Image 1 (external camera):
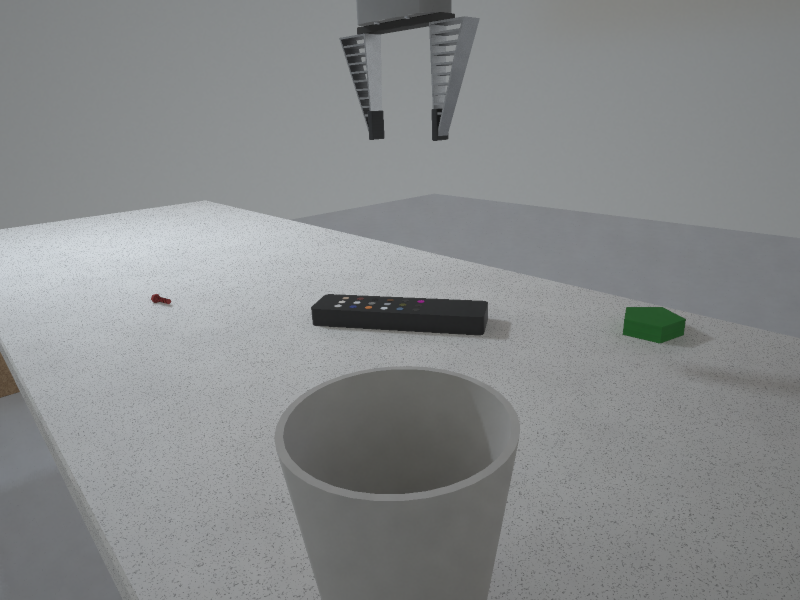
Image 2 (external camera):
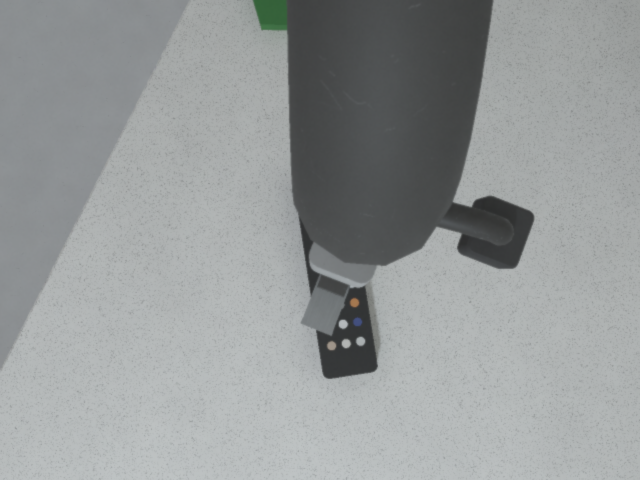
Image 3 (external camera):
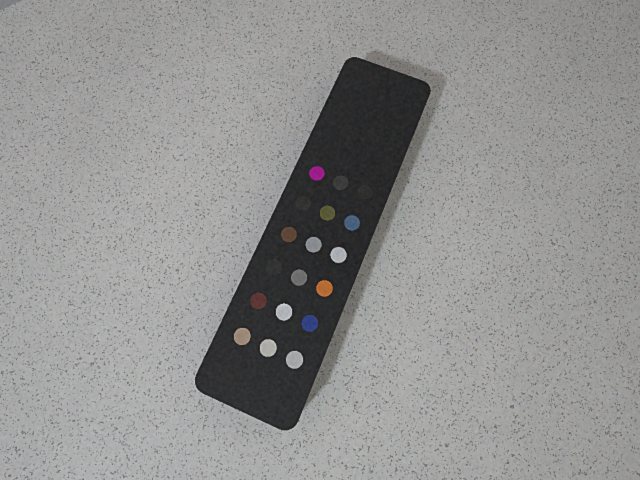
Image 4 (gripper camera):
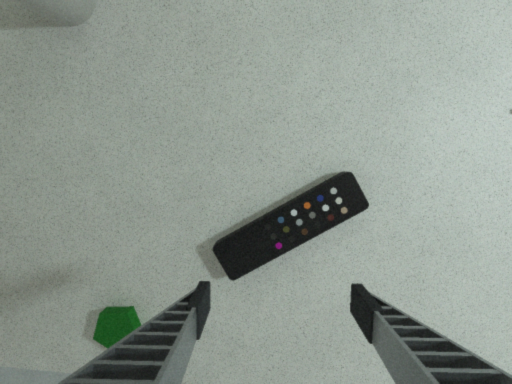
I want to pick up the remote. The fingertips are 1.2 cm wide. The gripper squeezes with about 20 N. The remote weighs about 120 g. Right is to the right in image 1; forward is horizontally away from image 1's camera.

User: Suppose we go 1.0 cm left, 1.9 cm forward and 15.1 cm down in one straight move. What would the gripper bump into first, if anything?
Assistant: Nothing
